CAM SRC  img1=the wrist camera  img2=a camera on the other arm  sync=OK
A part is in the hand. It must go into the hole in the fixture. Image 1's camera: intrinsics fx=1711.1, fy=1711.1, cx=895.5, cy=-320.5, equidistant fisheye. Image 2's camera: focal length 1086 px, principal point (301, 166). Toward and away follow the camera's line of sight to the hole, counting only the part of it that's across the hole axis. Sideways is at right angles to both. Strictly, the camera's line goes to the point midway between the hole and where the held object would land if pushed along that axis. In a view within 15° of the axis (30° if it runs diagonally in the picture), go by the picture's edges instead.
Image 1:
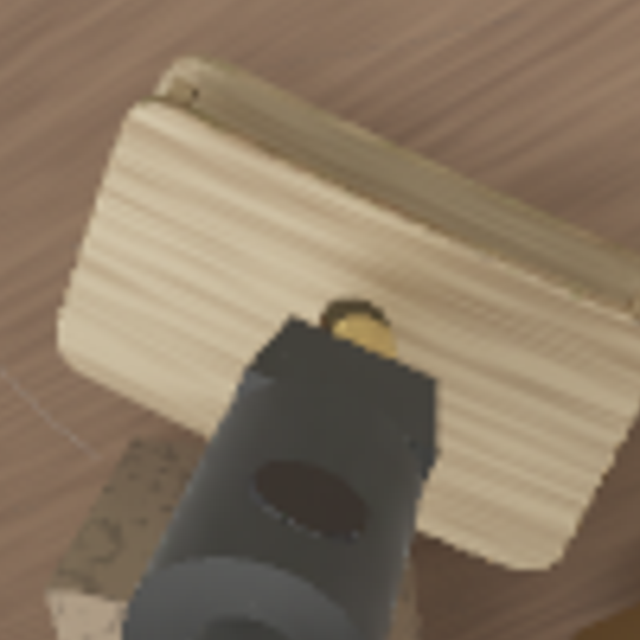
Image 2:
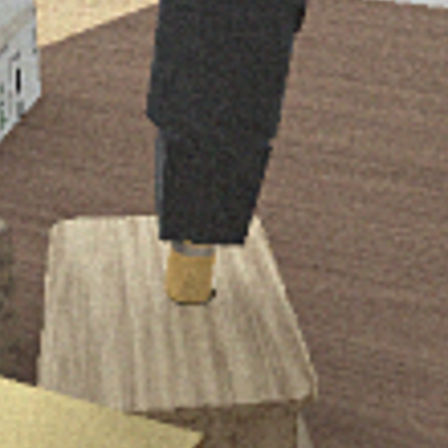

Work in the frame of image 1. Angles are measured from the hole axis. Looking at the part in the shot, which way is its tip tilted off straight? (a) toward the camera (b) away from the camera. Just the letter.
b
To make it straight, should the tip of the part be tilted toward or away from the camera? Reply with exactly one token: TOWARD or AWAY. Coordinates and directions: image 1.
TOWARD
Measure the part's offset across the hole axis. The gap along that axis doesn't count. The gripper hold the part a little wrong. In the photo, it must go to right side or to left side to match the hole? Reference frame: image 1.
Left side
